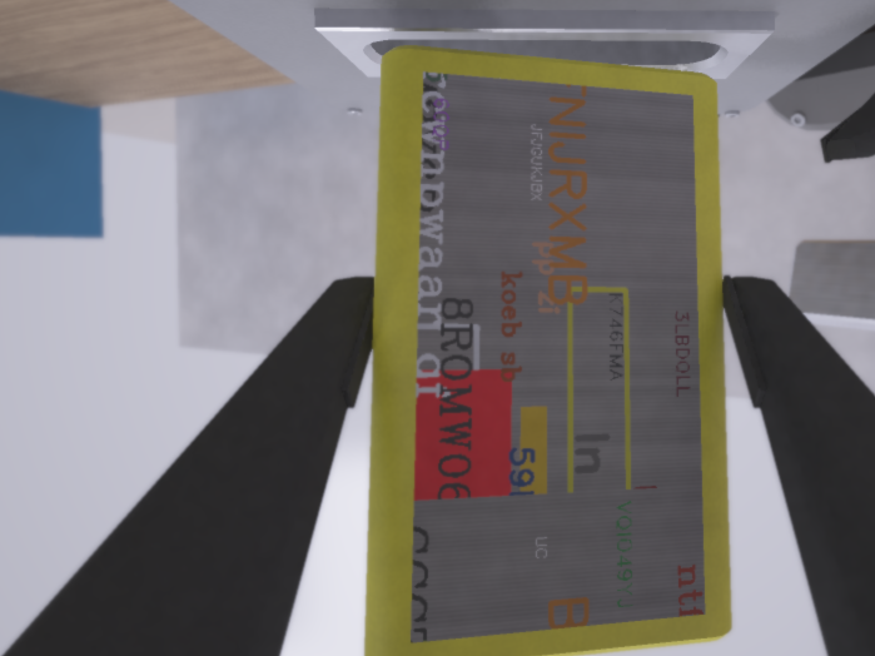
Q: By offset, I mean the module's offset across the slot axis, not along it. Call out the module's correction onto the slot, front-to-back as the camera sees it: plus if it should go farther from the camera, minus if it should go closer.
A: +5 mm

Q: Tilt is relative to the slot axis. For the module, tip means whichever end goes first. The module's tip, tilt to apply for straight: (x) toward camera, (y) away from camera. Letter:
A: x

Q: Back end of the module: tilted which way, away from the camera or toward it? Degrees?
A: Toward the camera, 8°

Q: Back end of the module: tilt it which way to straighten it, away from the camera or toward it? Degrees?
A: Away from the camera, 8°

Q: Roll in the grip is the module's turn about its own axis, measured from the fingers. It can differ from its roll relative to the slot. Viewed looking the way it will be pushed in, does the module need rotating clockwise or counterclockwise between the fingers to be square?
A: counterclockwise

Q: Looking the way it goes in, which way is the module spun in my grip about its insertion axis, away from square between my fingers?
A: Clockwise

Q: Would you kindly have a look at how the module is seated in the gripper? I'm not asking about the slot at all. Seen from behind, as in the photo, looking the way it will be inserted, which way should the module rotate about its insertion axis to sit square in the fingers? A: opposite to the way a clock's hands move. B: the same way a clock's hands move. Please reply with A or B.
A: A

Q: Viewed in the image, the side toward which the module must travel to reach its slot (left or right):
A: Left

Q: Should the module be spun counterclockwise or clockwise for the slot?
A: Counterclockwise
